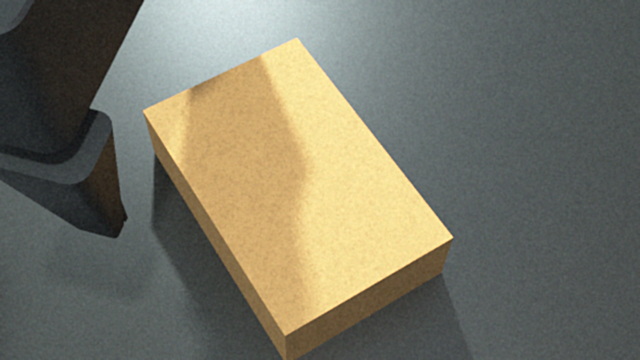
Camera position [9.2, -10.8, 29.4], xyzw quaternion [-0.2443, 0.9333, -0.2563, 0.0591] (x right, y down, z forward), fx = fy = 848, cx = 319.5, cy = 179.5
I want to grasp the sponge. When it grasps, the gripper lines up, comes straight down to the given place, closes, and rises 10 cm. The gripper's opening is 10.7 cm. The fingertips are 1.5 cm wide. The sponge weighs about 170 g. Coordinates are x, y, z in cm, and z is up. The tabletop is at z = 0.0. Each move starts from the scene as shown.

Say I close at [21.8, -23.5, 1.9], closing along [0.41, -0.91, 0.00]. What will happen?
It slips out as the fingers close.

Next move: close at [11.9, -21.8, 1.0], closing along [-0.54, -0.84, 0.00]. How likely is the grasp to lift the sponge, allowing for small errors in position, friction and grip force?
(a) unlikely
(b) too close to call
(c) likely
a

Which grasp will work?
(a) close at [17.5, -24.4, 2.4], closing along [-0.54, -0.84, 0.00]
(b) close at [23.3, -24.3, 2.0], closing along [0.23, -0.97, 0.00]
(a)

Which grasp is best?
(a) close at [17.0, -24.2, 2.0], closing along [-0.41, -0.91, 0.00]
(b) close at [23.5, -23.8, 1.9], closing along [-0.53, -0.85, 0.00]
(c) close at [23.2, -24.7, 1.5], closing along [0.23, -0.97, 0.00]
(a)
